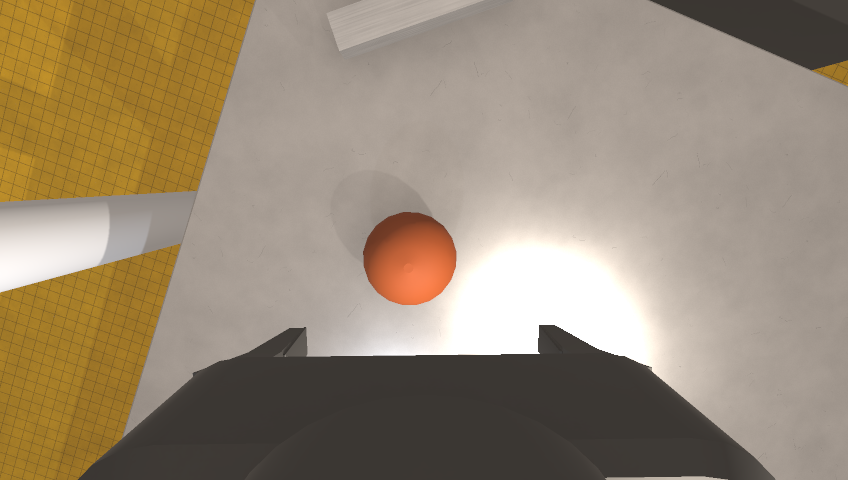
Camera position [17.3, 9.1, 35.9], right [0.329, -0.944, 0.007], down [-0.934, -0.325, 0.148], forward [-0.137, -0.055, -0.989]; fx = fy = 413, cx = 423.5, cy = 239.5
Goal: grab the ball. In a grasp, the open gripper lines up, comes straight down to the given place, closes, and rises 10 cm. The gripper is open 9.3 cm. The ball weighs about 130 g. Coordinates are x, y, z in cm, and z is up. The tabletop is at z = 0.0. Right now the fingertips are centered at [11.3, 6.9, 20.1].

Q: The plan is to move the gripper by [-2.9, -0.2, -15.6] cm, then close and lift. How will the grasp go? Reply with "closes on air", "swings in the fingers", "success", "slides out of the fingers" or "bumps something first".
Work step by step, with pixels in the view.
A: Open fingertips: [352, 297] and [471, 296]
Their height above the table: 4.5 cm
Way in: clear.
The fingers overlap it by 1.9 cm from their tips.
They meet a corner or a slope.
That's too steep for friction to hold.
Answer: slides out of the fingers

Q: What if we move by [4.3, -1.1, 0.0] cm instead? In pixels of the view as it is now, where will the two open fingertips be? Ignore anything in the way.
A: [366, 250] and [604, 248]

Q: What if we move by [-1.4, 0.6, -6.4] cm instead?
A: [321, 314] and [487, 312]
